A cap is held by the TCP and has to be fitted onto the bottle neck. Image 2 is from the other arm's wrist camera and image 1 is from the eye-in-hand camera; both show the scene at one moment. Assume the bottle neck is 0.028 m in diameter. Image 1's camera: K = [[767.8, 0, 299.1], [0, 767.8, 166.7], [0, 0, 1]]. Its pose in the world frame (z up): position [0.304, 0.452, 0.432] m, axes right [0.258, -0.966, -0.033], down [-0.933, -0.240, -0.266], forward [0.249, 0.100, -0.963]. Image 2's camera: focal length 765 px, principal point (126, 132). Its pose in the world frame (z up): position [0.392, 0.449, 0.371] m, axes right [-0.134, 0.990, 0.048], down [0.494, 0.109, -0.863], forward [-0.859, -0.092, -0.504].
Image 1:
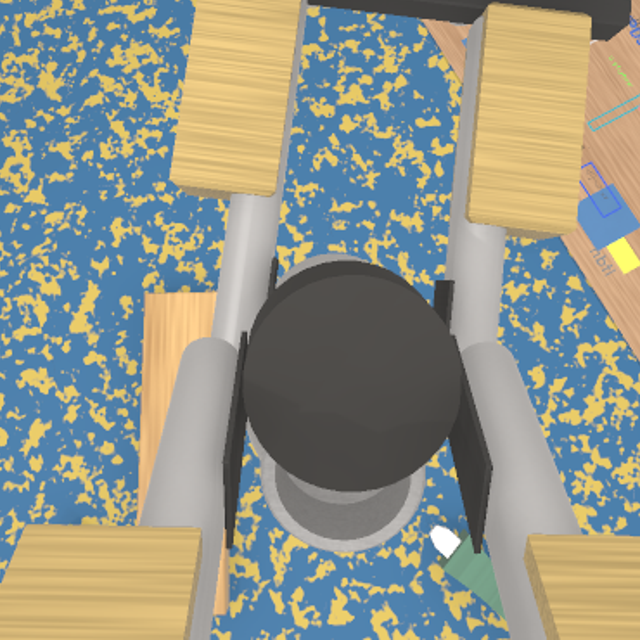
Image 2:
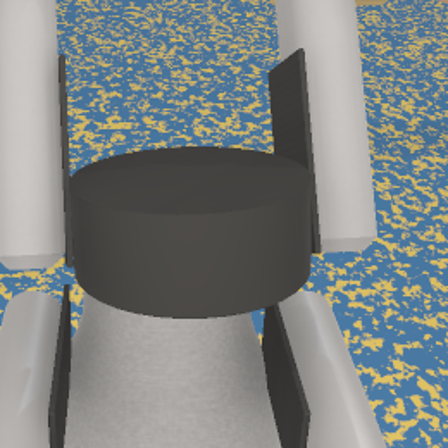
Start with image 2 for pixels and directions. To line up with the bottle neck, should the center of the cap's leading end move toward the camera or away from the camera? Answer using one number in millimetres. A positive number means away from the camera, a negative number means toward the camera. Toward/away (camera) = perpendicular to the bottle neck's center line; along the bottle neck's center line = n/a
20
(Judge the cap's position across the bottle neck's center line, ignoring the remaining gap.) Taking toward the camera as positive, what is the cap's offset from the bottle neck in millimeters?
20 mm
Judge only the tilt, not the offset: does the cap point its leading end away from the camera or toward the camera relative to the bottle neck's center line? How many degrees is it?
away, 3 deg
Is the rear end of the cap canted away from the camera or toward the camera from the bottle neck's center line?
toward
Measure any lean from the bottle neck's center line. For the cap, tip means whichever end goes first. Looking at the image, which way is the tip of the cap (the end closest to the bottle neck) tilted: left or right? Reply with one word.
right
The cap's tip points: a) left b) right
b
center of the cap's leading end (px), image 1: (345, 357)
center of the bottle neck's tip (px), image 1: (342, 475)
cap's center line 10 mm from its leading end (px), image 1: (350, 377)
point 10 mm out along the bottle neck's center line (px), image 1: (344, 506)
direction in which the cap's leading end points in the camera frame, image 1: [-0.02, -0.05, 1.00]
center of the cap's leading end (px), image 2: (191, 266)
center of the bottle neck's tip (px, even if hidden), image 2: (167, 229)
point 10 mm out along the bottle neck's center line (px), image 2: (167, 170)
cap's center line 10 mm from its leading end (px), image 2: (188, 197)
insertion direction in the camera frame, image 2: [0.00, 0.98, 0.18]
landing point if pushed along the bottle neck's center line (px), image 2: (190, 273)
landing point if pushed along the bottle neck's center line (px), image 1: (345, 355)
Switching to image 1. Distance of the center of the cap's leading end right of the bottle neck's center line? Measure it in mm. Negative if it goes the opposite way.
2
